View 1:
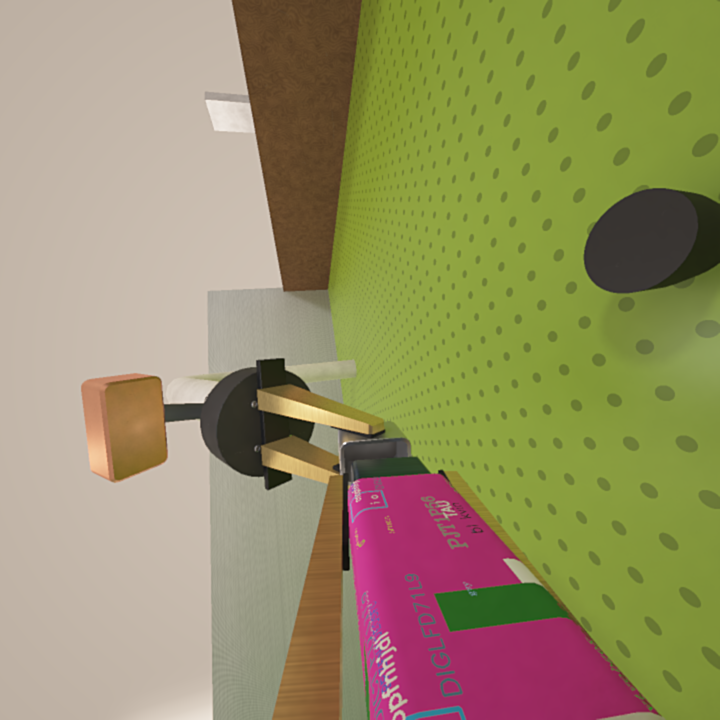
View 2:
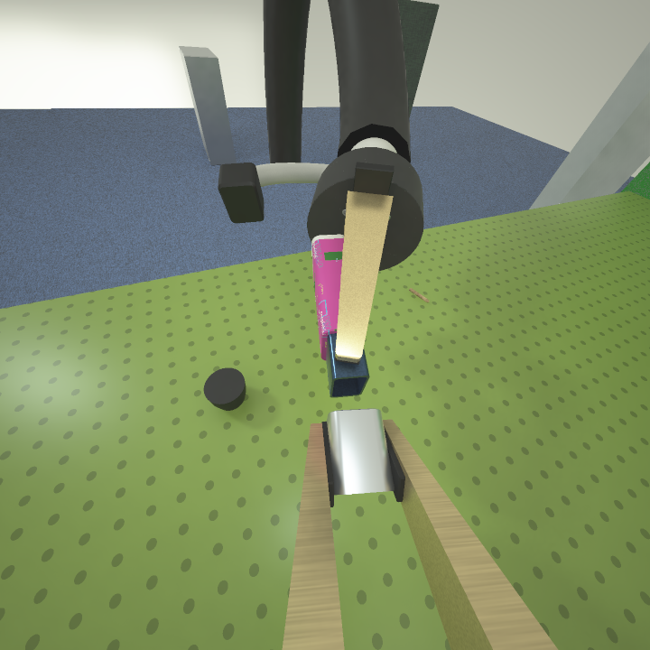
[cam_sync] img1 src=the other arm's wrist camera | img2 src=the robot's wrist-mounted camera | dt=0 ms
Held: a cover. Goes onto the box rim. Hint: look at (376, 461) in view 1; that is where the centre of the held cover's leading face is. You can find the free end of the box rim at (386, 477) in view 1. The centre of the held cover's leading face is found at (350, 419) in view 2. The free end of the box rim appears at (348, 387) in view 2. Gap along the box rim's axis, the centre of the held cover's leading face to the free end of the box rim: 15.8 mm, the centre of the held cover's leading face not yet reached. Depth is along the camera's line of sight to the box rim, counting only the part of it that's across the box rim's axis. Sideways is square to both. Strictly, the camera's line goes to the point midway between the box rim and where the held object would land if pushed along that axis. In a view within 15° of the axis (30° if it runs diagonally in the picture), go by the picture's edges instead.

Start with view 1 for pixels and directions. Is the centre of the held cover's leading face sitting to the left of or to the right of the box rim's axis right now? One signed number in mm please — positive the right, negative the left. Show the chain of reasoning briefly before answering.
Leading end at (376, 461), box rim at (386, 477)
Gap along the axis ≈ 15.8 mm
Pushed straight on, it lands at (382, 475)
Its miss has a component of 2.8 px to the left
Scale that way ≈ 2.24 px/mm
Offset = 2.8 / 2.24 = 1.2 mm
Answer: -1.2
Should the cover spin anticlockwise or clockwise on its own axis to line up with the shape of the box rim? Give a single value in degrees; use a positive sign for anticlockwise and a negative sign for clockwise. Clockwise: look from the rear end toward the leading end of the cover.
1
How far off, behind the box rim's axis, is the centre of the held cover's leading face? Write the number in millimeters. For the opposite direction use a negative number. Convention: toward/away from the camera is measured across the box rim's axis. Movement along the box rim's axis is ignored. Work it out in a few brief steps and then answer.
View 1: leading end at (376, 461), box rim at (386, 477)
View 2: leading end at (350, 419), box rim at (348, 387)
Let g be the gap along the axis, d the offset away from view 1's camera, and s the offset to the right in view 1
s ≈ -1.2 mm
In view 1 it looks 8.9 mm out along the axis: 0.45 g - 0.89 d - 0.01 s = 8.9
In view 2 it looks 14.4 mm out along the axis: 0.95 g + 0.15 d + 0.26 s = 14.4
Solving: g = 15.8 mm, d = -2.0 mm
Answer: -2.0
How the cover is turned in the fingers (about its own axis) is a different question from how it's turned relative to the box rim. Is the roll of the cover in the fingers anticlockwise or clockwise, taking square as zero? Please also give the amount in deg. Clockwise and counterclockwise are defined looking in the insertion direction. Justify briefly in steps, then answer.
Across its leading end, its midline runs from (340, 464) to (411, 458)
Square in the fingers, that would run from (340, 464) to (411, 458)
So it's rolled about 0°
Answer: 0°
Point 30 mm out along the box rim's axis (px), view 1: (375, 453)
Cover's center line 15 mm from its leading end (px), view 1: (372, 450)
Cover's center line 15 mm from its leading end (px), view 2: (354, 454)
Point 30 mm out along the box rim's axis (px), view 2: (357, 452)
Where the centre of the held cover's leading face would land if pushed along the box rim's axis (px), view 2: (345, 386)
